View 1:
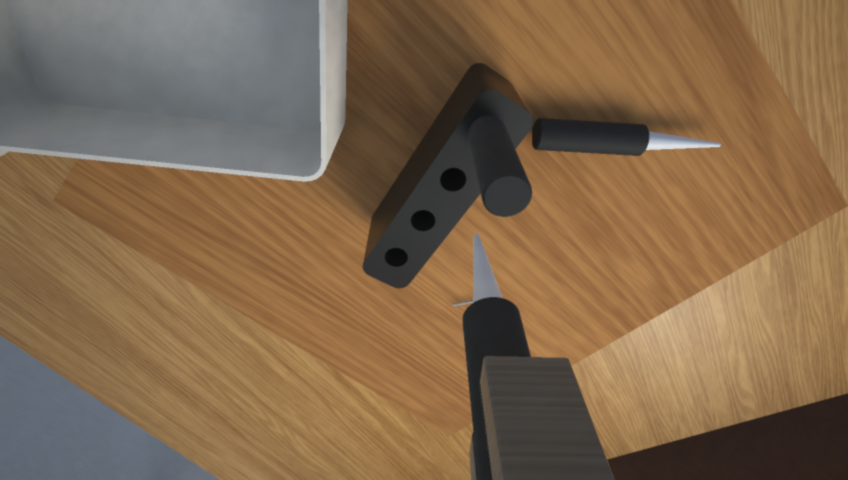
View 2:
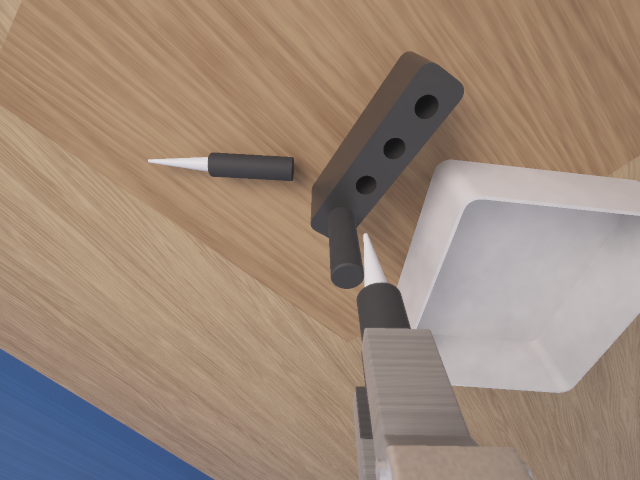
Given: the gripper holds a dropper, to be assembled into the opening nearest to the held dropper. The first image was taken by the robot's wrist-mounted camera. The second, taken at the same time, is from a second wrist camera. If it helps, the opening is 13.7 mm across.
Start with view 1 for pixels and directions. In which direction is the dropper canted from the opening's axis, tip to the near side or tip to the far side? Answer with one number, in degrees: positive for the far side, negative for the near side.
0

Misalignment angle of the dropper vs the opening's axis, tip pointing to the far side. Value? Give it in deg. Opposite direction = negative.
0

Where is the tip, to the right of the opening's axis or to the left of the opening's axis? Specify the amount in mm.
7 mm right

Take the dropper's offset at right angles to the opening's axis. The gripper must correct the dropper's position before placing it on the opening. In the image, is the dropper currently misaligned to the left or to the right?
To the right

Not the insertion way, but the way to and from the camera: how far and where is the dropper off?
1 mm too close to the camera

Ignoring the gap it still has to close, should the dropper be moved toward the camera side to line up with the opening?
No
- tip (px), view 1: (476, 236)
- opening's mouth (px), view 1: (453, 179)
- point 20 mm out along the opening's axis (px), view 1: (455, 198)
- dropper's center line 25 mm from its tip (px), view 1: (483, 274)
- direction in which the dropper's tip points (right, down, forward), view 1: [0.00, -0.56, 0.83]
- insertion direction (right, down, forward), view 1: [0.00, -0.56, 0.83]
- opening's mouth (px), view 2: (366, 185)
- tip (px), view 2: (365, 235)
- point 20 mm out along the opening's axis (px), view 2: (369, 199)
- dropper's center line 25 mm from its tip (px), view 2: (371, 264)
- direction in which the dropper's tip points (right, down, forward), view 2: [0.00, -0.56, 0.83]
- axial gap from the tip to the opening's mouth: 56 mm
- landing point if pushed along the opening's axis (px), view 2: (356, 188)
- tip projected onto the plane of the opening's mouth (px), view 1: (465, 175)

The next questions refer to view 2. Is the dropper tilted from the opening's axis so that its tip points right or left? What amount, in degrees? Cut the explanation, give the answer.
0 degrees
